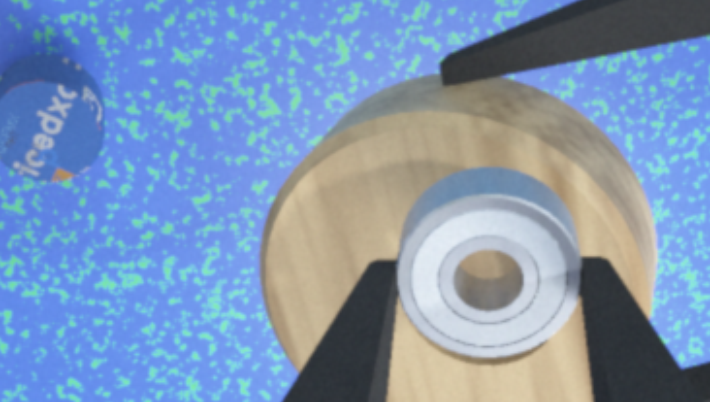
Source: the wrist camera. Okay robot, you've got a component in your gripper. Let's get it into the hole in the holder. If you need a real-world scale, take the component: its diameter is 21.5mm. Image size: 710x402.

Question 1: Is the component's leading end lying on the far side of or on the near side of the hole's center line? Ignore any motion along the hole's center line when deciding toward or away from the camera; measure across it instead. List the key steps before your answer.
Leading end at (488,249), hole at (478,295)
Gap along the axis ≈ 8.3 mm
Pushed straight in, it lands at (501,220)
Its miss has a component of 77.8 px to the near side
Scale that way ≈ 6.7 px/mm
Offset = 77.8 / 6.7 = 11.6 mm
Answer: near side

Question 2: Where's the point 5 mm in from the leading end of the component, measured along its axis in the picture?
(488,269)

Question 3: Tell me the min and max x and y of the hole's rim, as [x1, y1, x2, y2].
[398, 218, 562, 365]

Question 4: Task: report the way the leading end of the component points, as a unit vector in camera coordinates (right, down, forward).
[0.05, -0.54, 0.84]

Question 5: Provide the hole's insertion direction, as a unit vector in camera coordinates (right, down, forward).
[0.25, -0.52, 0.82]
